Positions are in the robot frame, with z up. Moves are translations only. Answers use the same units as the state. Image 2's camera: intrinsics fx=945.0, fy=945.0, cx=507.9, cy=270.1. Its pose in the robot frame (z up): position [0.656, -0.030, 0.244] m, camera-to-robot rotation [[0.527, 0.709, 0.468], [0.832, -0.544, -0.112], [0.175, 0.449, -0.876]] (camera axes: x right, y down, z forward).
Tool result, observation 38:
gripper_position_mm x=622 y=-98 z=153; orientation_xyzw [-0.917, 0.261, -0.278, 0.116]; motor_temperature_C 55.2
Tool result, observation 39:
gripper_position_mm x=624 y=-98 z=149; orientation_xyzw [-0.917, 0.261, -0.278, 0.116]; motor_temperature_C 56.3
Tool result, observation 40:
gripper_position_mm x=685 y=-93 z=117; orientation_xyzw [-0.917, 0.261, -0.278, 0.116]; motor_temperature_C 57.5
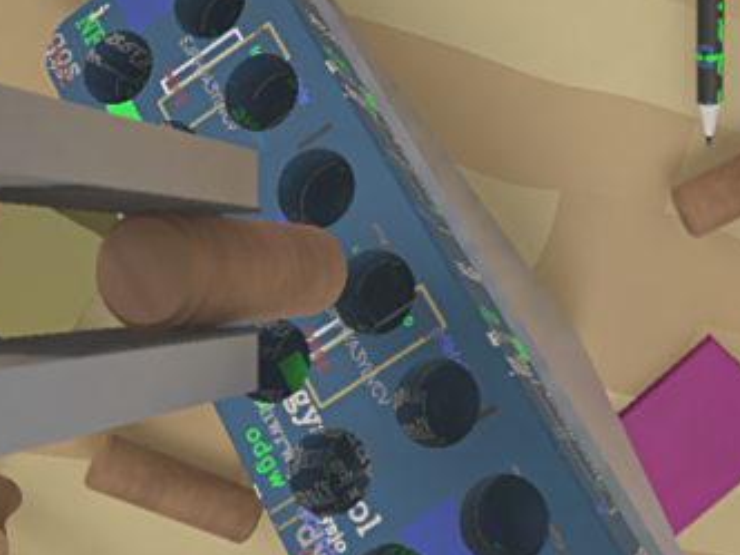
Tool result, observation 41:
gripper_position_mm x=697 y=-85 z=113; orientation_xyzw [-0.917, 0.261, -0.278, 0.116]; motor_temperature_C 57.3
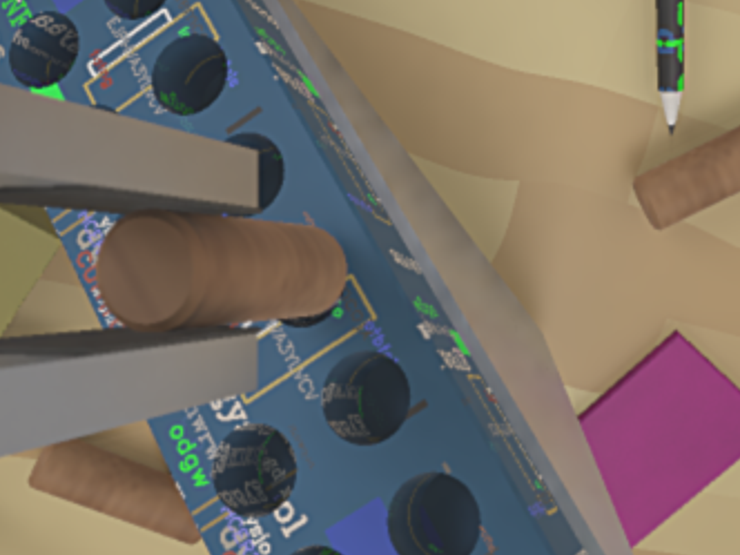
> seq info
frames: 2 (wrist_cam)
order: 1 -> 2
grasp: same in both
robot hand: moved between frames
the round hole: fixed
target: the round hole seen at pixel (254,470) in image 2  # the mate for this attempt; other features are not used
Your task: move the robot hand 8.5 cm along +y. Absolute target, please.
x=697 y=0 z=113
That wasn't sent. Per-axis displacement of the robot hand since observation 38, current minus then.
x=75 y=13 z=-40
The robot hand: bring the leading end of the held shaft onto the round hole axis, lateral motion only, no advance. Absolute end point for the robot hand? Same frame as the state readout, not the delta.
x=716 y=-112 z=131
